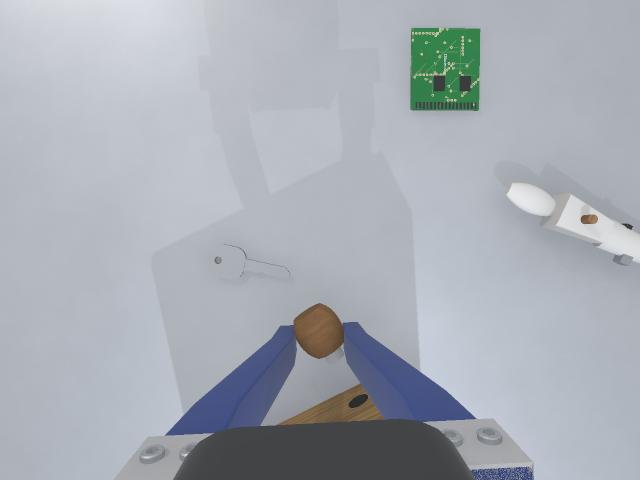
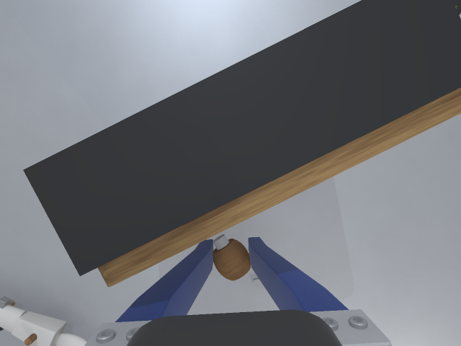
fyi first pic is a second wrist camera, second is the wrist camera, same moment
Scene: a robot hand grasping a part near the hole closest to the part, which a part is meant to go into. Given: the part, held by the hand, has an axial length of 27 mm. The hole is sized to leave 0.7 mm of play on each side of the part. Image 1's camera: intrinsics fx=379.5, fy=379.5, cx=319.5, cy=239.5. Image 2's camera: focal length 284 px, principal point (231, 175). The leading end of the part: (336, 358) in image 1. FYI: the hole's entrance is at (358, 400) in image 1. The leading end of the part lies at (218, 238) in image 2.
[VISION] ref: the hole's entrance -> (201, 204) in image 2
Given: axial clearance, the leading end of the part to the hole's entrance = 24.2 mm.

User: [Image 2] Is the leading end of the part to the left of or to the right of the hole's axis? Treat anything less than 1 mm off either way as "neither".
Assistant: neither
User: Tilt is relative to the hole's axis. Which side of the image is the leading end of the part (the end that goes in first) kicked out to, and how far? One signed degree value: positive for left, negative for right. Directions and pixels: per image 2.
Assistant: 5°
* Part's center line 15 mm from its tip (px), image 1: (320, 332)
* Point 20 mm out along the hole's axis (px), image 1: (340, 364)
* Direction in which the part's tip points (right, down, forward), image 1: [0.53, 0.85, 0.03]
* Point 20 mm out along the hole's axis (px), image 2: (215, 231)
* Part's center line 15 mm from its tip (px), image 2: (230, 257)
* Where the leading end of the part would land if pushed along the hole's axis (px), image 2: (201, 204)
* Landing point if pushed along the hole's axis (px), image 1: (358, 402)
